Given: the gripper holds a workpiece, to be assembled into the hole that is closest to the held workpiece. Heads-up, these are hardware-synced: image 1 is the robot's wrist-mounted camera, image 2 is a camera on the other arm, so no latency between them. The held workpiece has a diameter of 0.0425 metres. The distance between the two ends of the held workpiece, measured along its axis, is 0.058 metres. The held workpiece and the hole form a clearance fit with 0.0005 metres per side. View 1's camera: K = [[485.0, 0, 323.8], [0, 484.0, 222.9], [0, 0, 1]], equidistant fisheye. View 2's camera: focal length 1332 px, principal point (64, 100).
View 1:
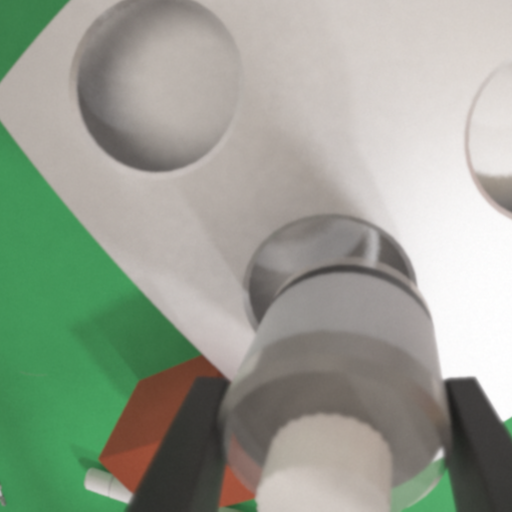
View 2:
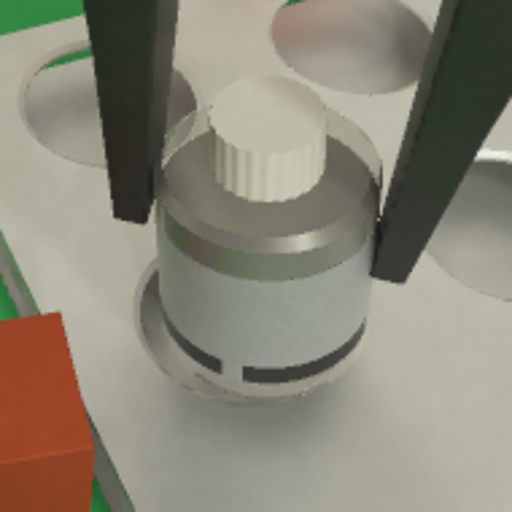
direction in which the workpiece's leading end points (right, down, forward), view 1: [0.12, -0.30, 0.95]
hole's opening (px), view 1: (330, 298)
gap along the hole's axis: 7.2 mm
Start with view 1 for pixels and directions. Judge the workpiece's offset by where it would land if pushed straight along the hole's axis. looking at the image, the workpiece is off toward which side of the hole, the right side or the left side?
the right side
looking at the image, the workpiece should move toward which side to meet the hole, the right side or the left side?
the left side
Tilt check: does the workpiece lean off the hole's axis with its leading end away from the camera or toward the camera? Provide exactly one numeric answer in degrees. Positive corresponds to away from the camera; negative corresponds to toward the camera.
+1.7
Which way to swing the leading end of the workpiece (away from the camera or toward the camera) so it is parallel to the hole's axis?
toward
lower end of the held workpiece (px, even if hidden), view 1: (350, 331)
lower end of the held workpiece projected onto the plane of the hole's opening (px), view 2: (259, 340)
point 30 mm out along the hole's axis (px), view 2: (257, 223)
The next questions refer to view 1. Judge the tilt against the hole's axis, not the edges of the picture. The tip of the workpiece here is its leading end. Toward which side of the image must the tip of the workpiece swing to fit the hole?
Left
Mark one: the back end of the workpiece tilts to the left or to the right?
left
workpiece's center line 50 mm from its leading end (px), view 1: (328, 474)
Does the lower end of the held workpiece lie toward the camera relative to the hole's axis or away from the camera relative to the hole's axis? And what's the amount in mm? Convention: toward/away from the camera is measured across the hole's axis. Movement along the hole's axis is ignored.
away, 6.1 mm
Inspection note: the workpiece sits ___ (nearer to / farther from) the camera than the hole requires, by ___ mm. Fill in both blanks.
Farther from, 6.1 mm
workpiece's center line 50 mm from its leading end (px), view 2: (267, 146)
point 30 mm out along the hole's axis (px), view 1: (331, 363)
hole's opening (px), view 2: (240, 313)
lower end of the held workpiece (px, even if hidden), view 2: (263, 320)
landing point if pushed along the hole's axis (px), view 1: (349, 317)
